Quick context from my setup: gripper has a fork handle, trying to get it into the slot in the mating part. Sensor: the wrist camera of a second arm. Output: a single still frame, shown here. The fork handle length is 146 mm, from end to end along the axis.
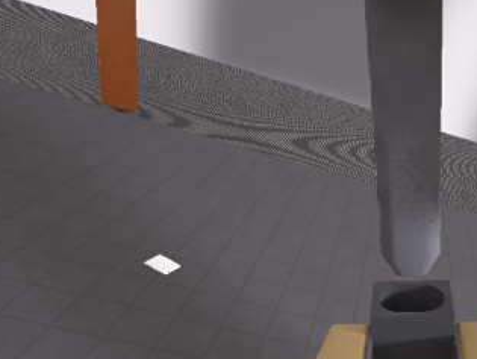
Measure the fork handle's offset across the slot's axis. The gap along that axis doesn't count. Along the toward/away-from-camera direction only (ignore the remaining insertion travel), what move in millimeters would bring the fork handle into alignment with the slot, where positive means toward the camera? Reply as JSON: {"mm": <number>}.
{"mm": -2.7}
